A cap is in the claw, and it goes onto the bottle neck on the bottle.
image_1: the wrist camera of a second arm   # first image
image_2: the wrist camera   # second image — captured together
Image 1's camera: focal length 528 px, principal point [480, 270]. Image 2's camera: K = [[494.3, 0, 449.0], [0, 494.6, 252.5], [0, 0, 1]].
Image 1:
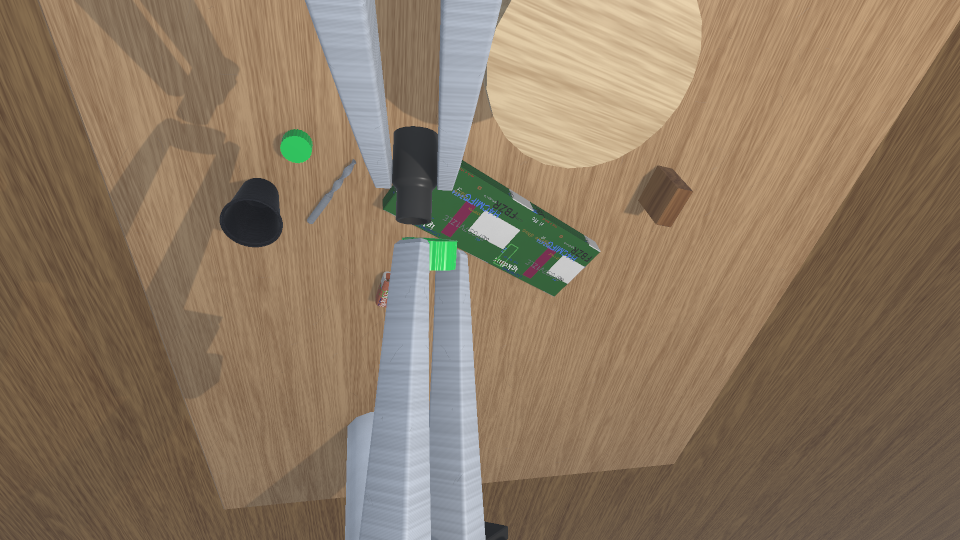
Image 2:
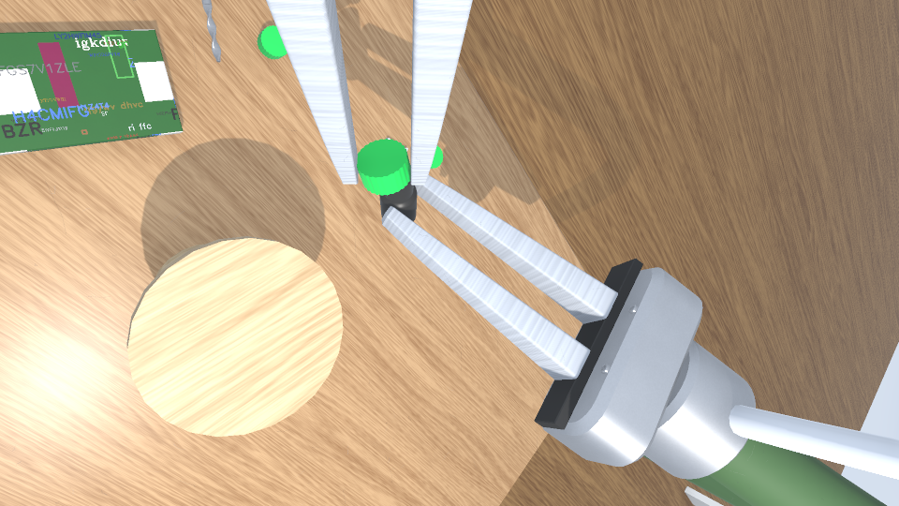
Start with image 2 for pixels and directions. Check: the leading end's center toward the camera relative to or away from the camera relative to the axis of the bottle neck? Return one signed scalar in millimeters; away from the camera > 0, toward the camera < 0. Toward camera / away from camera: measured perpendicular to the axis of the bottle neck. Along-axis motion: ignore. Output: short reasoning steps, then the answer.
Image 2: leading end at [387, 175], bottle neck at [397, 175]
Image 1: leading end at [429, 239], bottle neck at [413, 221]
Let g be the gap along the axis, d the offset away from image 2's camera, and s the offset to the right in image 2
s ≈ -4.7 mm
In image 2 it looks -0.2 mm out along the axis: 0.54 g + 0.84 d + 0.02 s = -0.2
In image 1 it looks 7.0 mm out along the axis: 0.97 g + 0.14 d - 0.17 s = 7.0
Solving: g = 7.1 mm, d = -4.7 mm
So: -4.7
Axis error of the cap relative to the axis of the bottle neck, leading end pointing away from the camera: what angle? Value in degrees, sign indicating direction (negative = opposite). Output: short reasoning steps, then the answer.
If it were straight, the cap would be seen about 33° from end-on
It's seen about 44° from end-on
Its rear end leans 44 - 33 = 11° away from the camera, so its leading end points toward the camera
So: -11
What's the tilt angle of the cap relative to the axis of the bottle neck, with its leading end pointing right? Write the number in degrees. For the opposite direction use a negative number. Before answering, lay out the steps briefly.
Leading end at [387, 175]
10 mm back along its center line: [381, 159]
If it were straight, that would be at [386, 162]
The difference has a component of 4.2 px left
At about 2.4 px/mm, that's 4.2 / 2.4 = 1.8 mm
Its rear end leans asin(1.8 / 10) = 10° that way, so its leading end points right
So: 10
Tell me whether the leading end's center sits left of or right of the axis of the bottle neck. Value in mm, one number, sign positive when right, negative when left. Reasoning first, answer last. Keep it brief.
Leading end at [387, 175], bottle neck at [397, 175]
Gap along the axis ≈ 7.0 mm
Pushed straight on, it lands at [387, 184]
Its miss has a component of 10.5 px left
Scale that way ≈ 2.23 px/mm
Offset = 10.5 / 2.23 = 4.7 mm
So: -4.7
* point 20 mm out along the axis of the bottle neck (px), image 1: [412, 270]
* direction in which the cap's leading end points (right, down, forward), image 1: [0.07, -0.99, -0.11]
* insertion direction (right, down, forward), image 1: [0.01, -0.99, 0.14]
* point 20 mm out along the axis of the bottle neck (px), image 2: [397, 148]
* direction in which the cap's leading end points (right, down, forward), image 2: [0.11, 0.54, 0.83]
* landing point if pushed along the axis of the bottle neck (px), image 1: [430, 222]
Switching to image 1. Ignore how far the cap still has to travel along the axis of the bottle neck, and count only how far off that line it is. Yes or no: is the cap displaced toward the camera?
No
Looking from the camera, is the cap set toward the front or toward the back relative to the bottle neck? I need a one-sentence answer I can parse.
It is set toward the back.
